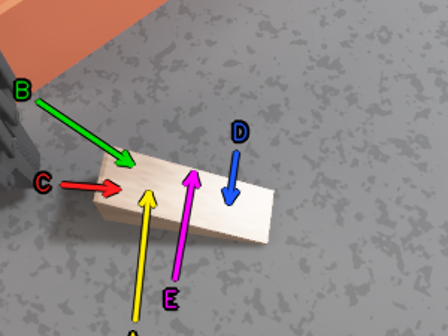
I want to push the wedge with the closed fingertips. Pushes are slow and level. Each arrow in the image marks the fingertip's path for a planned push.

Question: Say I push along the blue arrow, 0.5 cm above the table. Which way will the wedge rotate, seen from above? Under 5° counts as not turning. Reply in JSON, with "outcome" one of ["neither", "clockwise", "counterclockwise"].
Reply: {"outcome": "clockwise"}
